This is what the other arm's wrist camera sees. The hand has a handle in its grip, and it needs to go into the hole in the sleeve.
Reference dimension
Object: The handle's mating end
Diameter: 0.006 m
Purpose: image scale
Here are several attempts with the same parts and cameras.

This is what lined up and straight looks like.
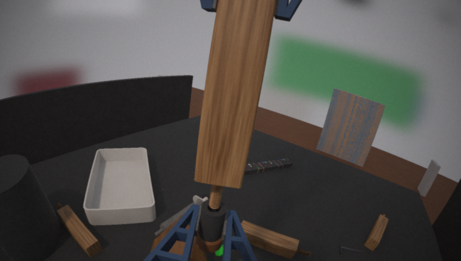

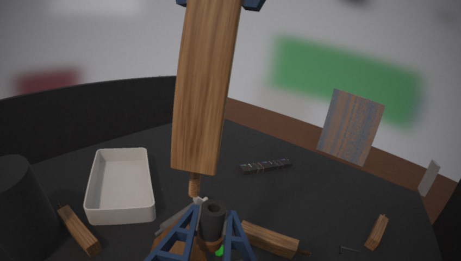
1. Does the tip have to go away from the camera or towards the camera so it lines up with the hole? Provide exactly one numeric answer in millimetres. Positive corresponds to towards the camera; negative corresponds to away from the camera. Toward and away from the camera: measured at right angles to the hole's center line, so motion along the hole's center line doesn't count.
5
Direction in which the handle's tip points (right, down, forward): [-0.15, 0.92, 0.36]

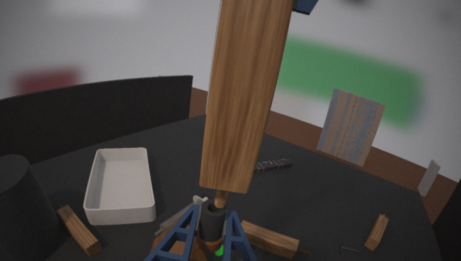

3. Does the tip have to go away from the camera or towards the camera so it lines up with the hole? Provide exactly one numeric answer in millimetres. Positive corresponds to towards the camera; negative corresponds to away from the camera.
-1
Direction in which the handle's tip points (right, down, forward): [-0.15, 0.86, 0.49]

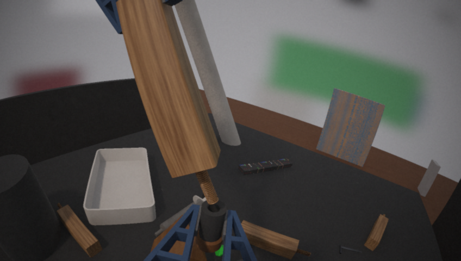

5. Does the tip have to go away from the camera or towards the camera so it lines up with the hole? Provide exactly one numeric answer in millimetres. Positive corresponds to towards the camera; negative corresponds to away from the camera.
-4
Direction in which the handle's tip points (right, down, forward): [0.30, 0.93, 0.23]

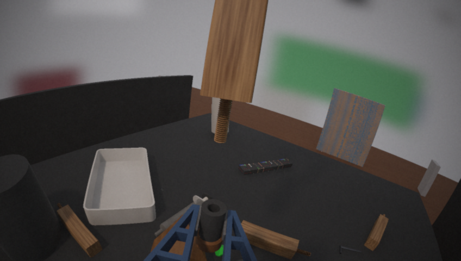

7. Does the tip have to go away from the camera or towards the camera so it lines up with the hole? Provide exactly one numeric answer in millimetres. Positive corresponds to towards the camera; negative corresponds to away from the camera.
6
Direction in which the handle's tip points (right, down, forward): [-0.15, 0.93, 0.32]

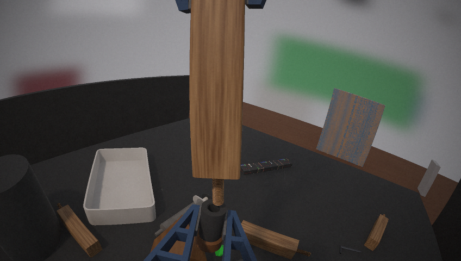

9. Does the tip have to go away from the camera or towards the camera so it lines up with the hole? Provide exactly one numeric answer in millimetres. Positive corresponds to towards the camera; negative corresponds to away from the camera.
1
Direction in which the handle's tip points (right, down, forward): [-0.02, 0.94, 0.33]

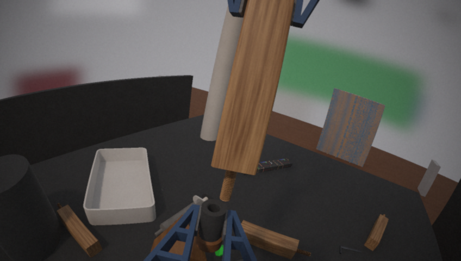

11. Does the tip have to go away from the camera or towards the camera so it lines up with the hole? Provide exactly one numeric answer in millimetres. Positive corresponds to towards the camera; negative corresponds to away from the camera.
3
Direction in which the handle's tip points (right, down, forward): [-0.21, 0.95, 0.23]

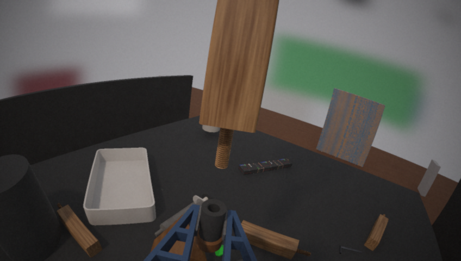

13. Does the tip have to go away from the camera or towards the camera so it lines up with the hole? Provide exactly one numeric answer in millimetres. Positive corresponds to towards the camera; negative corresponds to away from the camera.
-3
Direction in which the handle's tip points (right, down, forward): [-0.15, 0.92, 0.36]
